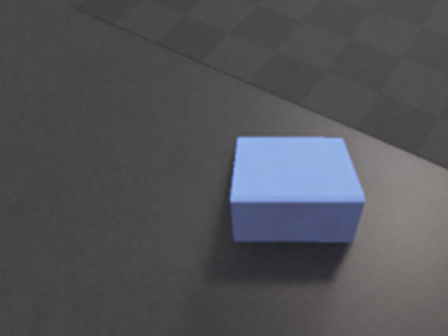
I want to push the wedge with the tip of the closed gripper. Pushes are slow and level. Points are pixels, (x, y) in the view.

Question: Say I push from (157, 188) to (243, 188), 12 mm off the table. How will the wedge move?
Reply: It slides along with almost no turn.
